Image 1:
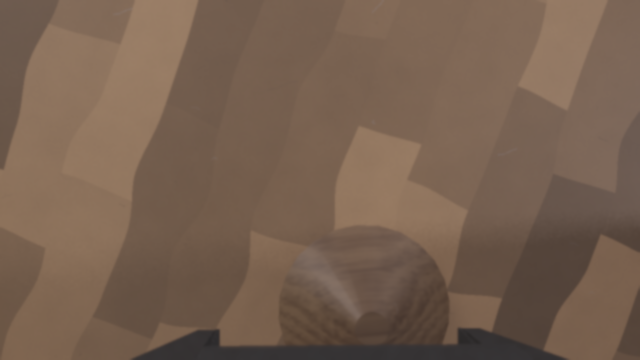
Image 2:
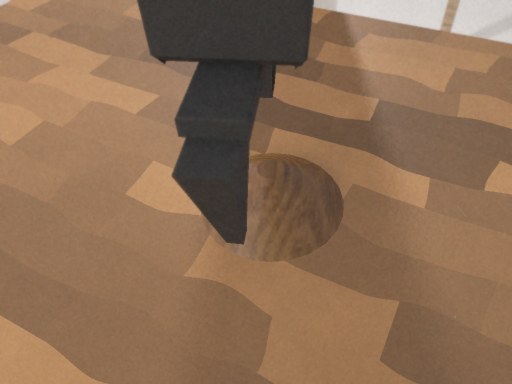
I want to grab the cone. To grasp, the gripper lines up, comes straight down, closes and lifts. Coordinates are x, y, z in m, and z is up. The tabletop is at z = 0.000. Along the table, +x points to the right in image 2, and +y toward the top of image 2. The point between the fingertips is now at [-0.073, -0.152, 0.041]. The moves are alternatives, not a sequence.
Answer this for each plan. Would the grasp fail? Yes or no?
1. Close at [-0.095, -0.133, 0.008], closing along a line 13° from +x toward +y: Yes
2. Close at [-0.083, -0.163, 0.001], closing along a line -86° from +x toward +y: Yes
